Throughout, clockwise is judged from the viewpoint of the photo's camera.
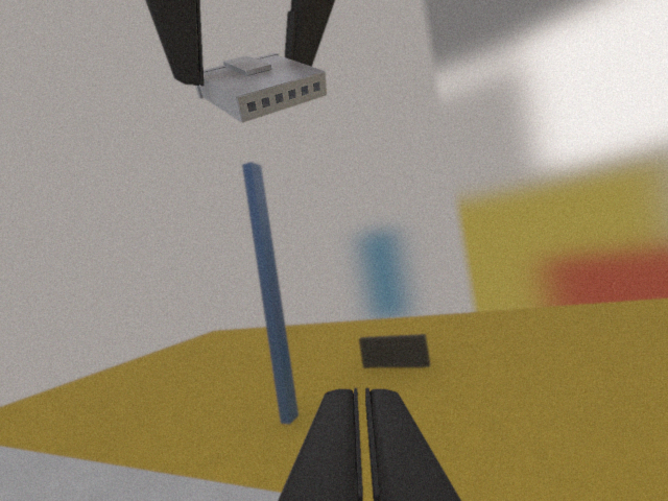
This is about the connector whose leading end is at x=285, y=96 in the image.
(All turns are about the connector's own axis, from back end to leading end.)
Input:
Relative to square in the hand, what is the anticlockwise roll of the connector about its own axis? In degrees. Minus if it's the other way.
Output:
+16
